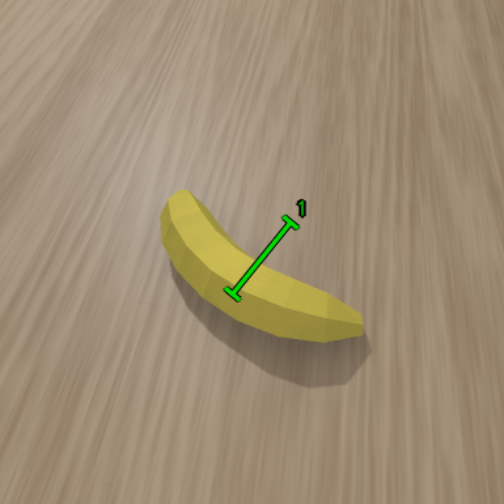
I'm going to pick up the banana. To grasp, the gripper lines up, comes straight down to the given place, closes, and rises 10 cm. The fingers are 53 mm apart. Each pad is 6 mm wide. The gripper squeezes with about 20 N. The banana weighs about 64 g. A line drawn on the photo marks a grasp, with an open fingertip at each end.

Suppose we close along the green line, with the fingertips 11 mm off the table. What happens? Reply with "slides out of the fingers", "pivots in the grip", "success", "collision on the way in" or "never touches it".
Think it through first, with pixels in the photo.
Open fingertips: (232, 294) and (290, 222)
Way in: a finger hits the banana at (223, 275).
Answer: collision on the way in
